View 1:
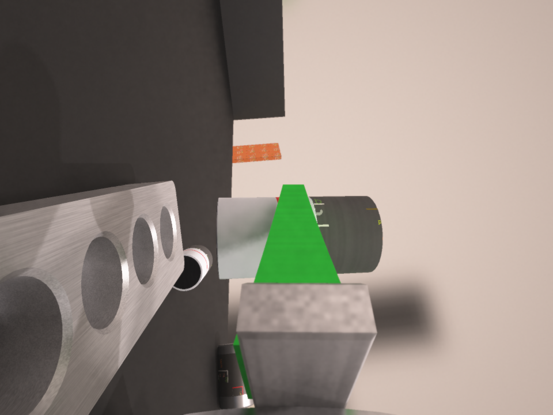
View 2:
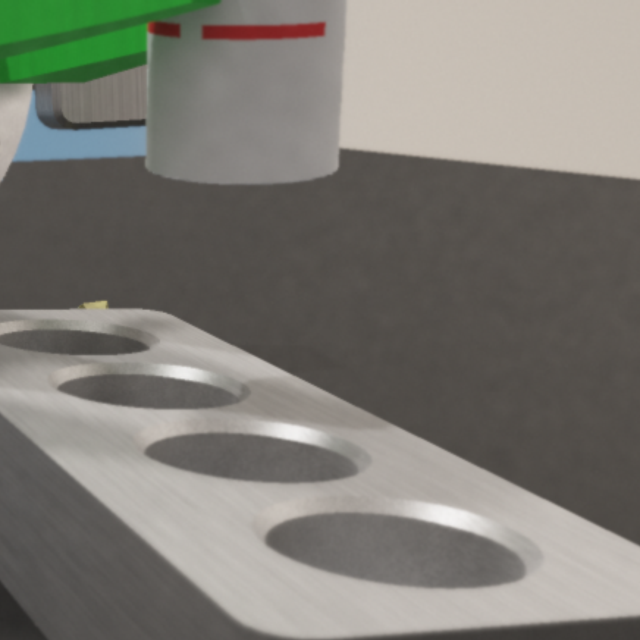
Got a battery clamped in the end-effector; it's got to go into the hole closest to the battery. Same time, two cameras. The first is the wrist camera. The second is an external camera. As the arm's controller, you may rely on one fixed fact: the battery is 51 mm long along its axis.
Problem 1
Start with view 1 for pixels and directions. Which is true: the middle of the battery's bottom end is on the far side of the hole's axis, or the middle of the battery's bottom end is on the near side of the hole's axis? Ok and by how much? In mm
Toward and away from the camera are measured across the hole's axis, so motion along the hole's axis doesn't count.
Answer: 5.5 mm to the far side
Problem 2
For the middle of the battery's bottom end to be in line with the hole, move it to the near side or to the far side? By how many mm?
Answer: 5.5 mm to the near side
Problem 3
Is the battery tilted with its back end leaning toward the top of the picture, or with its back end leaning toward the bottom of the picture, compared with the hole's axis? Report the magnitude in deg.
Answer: 4° down
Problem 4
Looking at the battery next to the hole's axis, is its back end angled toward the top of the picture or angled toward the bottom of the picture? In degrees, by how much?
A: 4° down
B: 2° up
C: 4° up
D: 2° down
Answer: A
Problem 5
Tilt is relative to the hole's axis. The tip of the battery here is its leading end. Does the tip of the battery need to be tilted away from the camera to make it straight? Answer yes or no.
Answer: yes
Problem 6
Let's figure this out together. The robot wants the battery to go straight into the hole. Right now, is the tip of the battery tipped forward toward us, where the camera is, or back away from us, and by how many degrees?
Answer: Forward toward us, 4 degrees.
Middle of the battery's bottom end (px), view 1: (218, 238)
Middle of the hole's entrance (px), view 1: (108, 281)
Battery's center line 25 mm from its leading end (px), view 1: (294, 235)
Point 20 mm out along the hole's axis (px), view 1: (177, 274)
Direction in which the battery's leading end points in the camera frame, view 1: [-0.99, 0.02, -0.14]
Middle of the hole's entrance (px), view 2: (148, 384)
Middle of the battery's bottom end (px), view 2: (240, 168)
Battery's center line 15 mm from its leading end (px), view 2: (244, 57)
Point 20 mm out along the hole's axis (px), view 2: (158, 248)
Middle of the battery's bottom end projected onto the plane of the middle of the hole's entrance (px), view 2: (221, 396)
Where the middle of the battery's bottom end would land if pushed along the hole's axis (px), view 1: (115, 247)
